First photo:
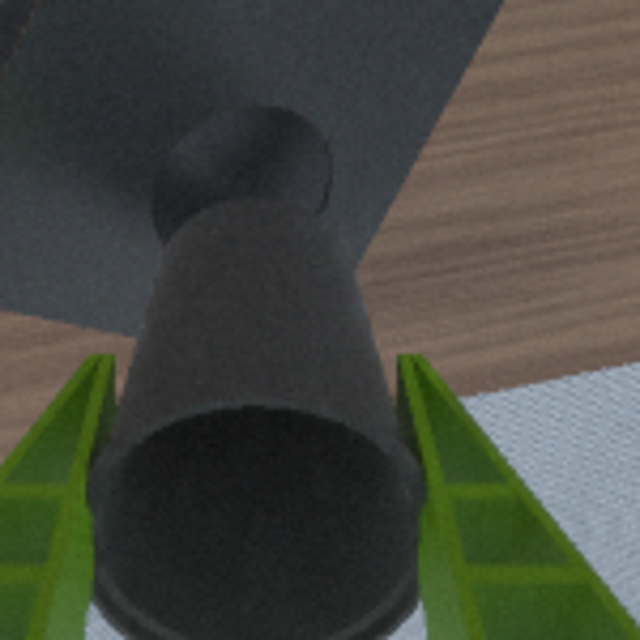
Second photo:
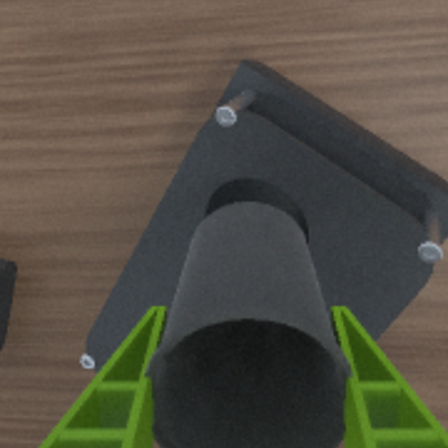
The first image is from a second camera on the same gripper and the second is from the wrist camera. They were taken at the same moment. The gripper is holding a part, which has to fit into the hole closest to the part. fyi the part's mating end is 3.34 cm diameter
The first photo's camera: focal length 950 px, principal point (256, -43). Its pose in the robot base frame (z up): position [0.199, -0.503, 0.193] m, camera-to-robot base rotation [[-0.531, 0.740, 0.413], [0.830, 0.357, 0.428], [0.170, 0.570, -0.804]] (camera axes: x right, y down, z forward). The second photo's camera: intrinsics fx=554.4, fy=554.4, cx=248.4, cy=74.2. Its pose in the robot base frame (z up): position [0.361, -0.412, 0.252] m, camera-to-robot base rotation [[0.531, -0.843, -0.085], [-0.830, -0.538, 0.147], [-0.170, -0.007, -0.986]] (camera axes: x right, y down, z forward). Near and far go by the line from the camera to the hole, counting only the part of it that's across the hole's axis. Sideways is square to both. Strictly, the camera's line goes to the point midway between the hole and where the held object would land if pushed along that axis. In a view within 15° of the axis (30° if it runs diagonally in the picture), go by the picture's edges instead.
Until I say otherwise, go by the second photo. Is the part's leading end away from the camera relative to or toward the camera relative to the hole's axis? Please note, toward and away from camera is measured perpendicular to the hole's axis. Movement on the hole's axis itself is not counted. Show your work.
The second photo: leading end at (248, 253), hole at (255, 228)
The first photo: leading end at (256, 285), hole at (245, 191)
Let g be the gap along the axis, d the offset away from the second photo's camera, and s the offset to the right in the second photo
s ≈ 2.3 mm
In the second photo it looks 6.7 mm out along the axis: 0.59 g + 0.81 d - 0.01 s = 6.7
In the first photo it looks 13.8 mm out along the axis: 0.6 g - 0.48 d - 0.64 s = 13.8
Solving: g = 20.3 mm, d = -6.5 mm
So: toward
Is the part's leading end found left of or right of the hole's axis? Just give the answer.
right
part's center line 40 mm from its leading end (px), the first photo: (256, 483)
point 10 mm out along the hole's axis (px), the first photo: (263, 221)
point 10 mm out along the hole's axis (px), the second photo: (244, 245)
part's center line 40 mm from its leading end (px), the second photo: (248, 366)
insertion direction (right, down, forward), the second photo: [0.33, -0.26, 0.91]
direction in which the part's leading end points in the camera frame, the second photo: [0.00, -0.30, 0.95]
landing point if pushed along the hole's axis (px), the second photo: (269, 218)
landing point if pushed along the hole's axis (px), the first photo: (220, 218)
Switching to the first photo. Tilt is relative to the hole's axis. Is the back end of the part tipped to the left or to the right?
left
